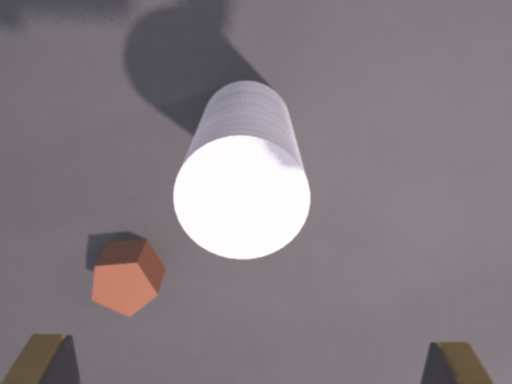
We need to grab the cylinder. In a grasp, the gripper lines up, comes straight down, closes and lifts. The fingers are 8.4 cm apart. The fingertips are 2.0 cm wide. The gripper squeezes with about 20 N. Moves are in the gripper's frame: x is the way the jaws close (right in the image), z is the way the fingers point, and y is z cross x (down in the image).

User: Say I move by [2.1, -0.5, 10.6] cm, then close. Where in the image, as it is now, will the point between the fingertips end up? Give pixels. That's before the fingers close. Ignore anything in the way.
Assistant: [298, 181]

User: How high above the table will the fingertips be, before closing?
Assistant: 9.2 cm

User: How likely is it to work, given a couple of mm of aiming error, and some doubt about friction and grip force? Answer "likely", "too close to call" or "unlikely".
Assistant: unlikely

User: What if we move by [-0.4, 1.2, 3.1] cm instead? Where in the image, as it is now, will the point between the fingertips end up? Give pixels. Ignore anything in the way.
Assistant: [239, 323]

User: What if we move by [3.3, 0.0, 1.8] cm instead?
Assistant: [367, 321]
